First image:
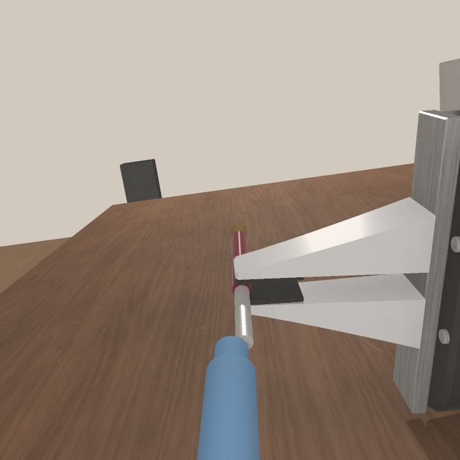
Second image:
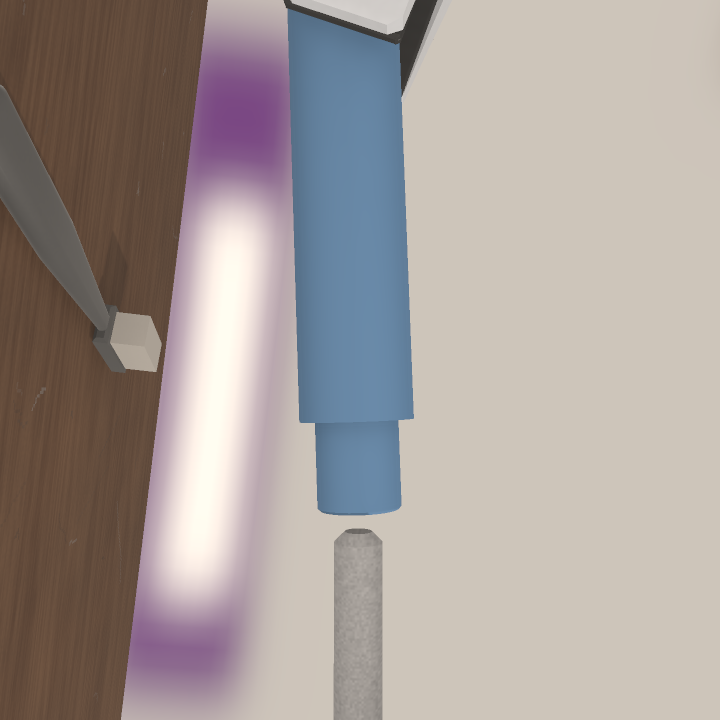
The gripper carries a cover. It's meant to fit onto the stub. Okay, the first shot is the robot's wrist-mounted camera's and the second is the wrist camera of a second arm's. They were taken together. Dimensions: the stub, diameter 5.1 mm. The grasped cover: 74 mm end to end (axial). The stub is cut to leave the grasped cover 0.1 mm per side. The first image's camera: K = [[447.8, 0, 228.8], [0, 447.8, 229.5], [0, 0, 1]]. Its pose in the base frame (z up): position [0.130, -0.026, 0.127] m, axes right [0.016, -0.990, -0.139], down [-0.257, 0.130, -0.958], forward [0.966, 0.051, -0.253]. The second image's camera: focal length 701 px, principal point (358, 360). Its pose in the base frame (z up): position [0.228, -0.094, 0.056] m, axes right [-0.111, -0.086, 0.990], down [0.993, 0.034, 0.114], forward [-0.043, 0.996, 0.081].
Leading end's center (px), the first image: (231, 349)
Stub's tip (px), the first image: (244, 345)
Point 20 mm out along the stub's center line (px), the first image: (247, 395)
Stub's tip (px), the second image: (358, 531)
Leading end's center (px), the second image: (359, 509)
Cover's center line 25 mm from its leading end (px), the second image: (352, 285)
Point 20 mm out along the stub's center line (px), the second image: (358, 342)
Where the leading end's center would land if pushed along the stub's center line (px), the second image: (359, 524)
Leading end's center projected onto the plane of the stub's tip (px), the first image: (231, 345)
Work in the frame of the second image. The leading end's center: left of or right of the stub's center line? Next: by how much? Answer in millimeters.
0.1 mm right
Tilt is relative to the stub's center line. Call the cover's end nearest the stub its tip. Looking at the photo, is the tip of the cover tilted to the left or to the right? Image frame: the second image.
To the right.
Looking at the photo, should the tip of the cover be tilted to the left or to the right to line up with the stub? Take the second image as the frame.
To the left.
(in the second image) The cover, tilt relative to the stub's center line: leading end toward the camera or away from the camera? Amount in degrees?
1° toward
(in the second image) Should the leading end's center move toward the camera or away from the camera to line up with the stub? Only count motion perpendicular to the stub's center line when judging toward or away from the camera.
Toward
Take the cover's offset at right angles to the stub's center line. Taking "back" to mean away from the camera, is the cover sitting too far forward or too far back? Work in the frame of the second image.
too far back
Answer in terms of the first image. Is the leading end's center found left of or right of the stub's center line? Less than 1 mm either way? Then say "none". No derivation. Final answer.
Left
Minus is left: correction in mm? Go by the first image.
3.6 mm
